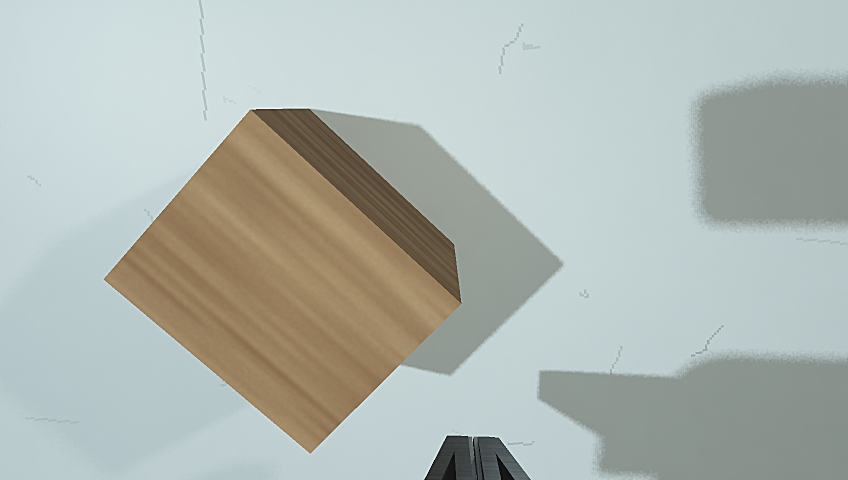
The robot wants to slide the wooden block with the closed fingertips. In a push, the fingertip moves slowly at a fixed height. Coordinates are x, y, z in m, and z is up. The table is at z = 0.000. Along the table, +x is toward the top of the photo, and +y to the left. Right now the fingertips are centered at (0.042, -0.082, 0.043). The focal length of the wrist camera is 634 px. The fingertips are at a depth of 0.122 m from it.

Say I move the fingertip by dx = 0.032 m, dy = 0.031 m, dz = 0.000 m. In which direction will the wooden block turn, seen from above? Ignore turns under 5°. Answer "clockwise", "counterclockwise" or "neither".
neither
